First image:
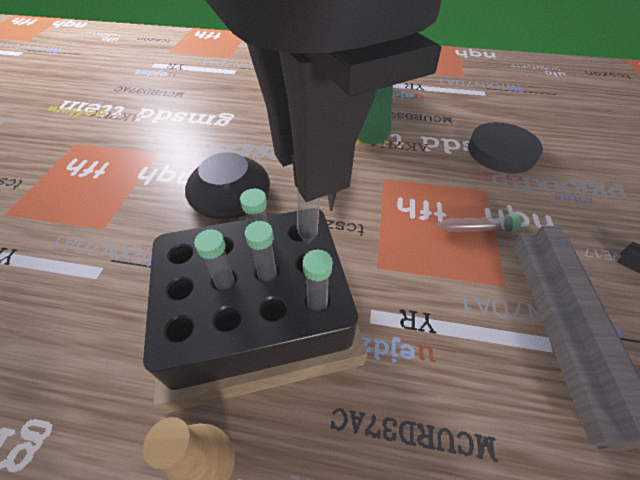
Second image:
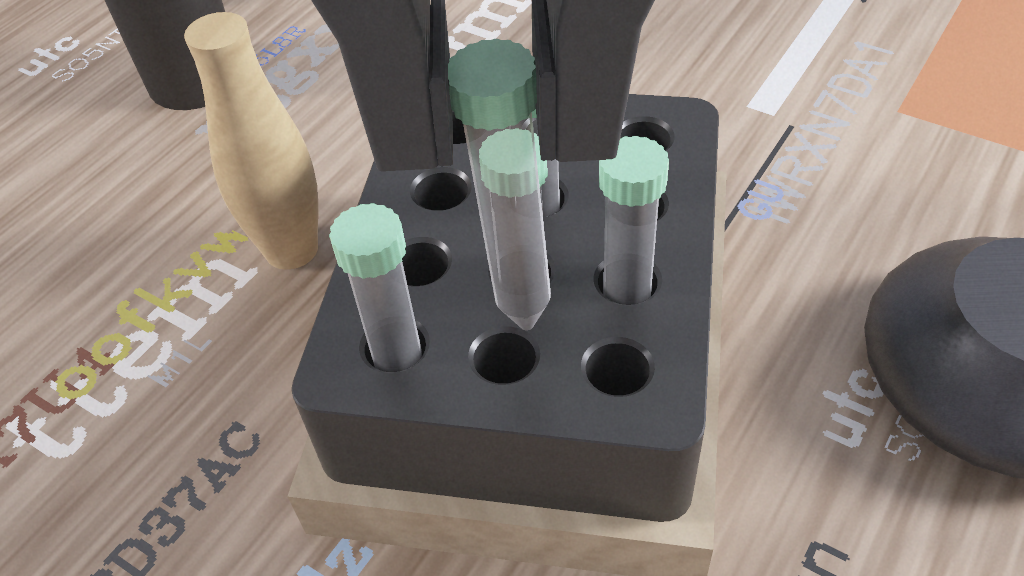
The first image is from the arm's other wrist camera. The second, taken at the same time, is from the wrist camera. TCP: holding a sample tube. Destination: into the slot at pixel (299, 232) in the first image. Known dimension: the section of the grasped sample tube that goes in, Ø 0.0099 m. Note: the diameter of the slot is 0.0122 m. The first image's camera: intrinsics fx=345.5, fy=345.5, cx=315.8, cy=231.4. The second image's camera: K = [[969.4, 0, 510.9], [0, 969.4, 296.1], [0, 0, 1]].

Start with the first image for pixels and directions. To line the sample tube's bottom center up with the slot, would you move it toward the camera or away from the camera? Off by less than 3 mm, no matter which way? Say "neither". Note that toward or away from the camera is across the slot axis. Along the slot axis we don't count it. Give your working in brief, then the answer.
The first image: bottom at (307, 241), slot at (299, 232)
The second image: bottom at (527, 324), slot at (617, 366)
Let g be the gap along the axis, d the offset away from the first image's camera, and s the offset to the right in the first image
s ≈ 4.0 mm
In the first image it looks -5.2 mm out along the axis: 0.63 g + 0.77 d - 0.01 s = -5.2
In the second image it looks -16.8 mm across the axis (right is positive): 0.97 d - 0.23 s = -16.8
Solving: g = 11.8 mm, d = -16.4 mm
=> Away
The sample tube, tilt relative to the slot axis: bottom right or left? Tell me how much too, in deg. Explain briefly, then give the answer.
Bottom at (307, 241)
20 mm back along its center line: (308, 216)
If it were straight, that would be at (306, 215)
The difference has a component of 1.5 px right
At about 2.14 px/mm, that's 1.5 / 2.14 = 0.7 mm
Its upper end leans asin(0.7 / 20) = 2° that way, so its bottom points left
=> Left, 2 degrees
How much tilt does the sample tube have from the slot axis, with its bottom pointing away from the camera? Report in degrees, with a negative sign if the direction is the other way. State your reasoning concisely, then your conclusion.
Bottom at (307, 241)
20 mm back along its center line: (308, 216)
If it were straight, that would be at (306, 215)
The difference has a component of 0.9 px toward the camera
At about 1.59 px/mm, that's 0.9 / 1.59 = 0.6 mm
Its upper end leans asin(0.6 / 20) = 2° that way, so its bottom points away from the camera
=> 2
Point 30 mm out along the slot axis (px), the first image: (297, 194)
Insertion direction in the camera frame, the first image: [0.00, 0.63, 0.77]
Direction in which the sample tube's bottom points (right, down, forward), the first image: [-0.04, 0.61, 0.79]
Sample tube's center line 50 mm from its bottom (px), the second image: (497, 116)
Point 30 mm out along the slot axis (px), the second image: (622, 261)
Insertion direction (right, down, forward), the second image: [0.06, 0.63, 0.77]
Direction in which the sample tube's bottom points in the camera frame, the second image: [0.10, 0.61, 0.78]
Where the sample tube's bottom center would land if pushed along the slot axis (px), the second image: (529, 362)
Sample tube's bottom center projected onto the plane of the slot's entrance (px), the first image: (307, 255)
